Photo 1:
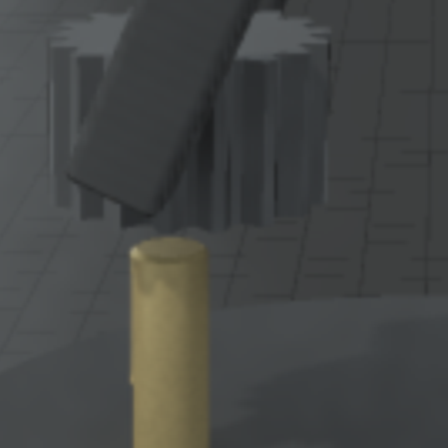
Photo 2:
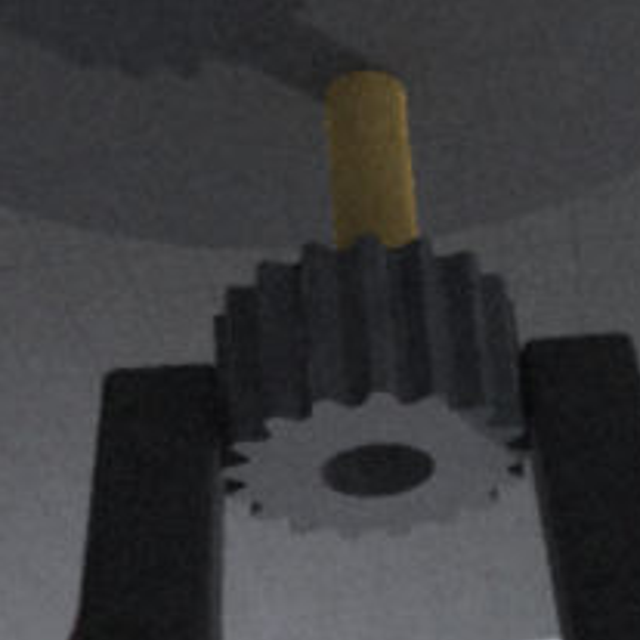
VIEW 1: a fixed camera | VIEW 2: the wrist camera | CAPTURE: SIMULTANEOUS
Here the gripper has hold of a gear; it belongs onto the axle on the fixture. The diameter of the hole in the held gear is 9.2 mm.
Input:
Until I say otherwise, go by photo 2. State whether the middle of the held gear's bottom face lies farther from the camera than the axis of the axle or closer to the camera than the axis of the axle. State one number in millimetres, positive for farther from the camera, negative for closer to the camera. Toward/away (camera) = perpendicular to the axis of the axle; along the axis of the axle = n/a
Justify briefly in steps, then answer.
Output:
Photo 2: leading end at (364, 319), axle at (379, 281)
Photo 1: leading end at (187, 194), axle at (170, 247)
Let g be the gap along the axis, d the offset away from photo 2's camera, and s the offset to the right in photo 2
s ≈ -1.5 mm
In photo 2 it looks 3.1 mm out along the axis: 0.84 g + 0.54 d = 3.1
In photo 1 it looks 1.6 mm across the axis (right is positive): -0.98 d - 0.19 s = 1.6
Solving: g = 4.6 mm, d = -1.3 mm
Answer: -1.3

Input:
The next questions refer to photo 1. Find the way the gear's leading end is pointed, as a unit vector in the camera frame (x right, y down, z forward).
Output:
[0.01, 0.90, 0.43]

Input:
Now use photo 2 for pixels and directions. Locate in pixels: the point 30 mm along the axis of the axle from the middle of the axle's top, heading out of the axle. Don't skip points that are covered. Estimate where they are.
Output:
(405, 607)

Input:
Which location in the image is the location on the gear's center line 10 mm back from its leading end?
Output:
(373, 424)

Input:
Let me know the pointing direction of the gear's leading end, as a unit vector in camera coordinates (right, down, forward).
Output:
[-0.10, -0.88, 0.46]

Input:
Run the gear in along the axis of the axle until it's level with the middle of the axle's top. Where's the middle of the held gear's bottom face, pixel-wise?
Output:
(361, 274)

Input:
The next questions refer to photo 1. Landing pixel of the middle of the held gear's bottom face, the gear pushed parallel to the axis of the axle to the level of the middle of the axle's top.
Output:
(187, 243)

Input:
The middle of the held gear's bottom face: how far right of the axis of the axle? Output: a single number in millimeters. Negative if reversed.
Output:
+1.6

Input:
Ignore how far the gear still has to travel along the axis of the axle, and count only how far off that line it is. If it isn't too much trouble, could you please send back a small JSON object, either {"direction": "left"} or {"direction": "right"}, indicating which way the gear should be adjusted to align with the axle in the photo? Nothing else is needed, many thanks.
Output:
{"direction": "left"}
